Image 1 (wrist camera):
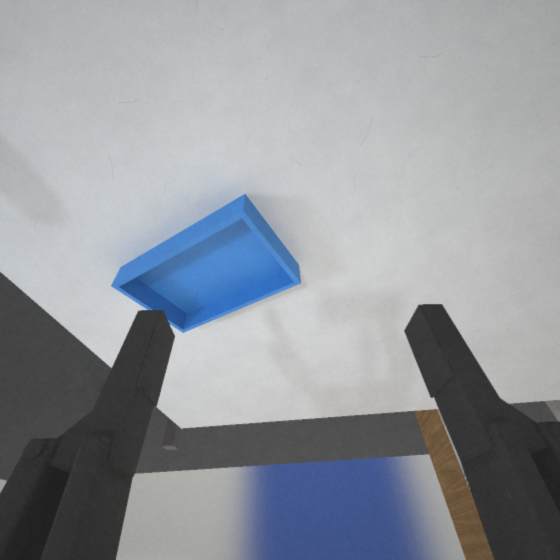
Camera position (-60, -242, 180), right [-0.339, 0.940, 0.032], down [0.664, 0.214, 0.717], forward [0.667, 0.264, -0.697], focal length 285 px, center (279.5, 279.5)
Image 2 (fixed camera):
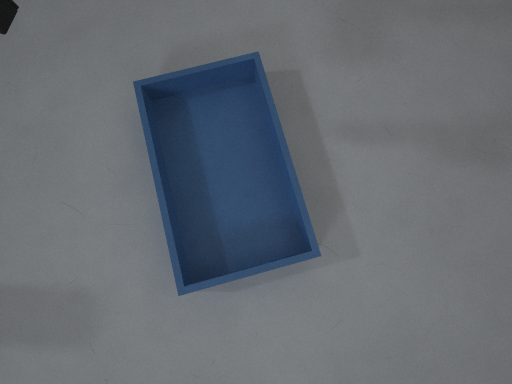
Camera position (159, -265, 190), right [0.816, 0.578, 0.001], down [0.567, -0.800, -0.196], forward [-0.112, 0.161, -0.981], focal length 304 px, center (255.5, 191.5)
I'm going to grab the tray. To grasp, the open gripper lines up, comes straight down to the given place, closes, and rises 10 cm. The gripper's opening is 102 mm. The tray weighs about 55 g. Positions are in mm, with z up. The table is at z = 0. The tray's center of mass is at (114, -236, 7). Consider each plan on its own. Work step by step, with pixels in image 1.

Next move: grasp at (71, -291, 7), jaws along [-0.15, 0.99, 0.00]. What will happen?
Open fingertips: (56, 199) and (215, 221)
Their height above the table: 7 mm
Way in: a finger hits the tray at (212, 234).
Answer: A finger hits the tray on the way in.

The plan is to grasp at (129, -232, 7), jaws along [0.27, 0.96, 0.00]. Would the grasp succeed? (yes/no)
Open fingertips: (151, 259) and (260, 304)
Their height above the table: 7 mm
Way in: a finger hits the tray at (150, 265).
Answer: no

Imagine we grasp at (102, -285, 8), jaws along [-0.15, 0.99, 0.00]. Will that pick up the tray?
Open fingertips: (72, 237) and (214, 255)
Their height above the table: 8 mm
Way in: clear.
The fingers overlap it by 14 mm from their tips.
Width at the pads: 22 mm
Once gripped, the pads press on it head-on.
Weight: about 55 g
Center of mass: (209, 271), 40 mm horizontally from the middle of where it's gripped
The pads can hold that.
Answer: Yes

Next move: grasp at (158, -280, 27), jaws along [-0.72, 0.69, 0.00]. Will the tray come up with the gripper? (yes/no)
Open fingertips: (101, 328) and (192, 292)
Their height above the table: 27 mm
Way in: clear.
Between the pads: nothing. They close 6 mm short of it.
Answer: no
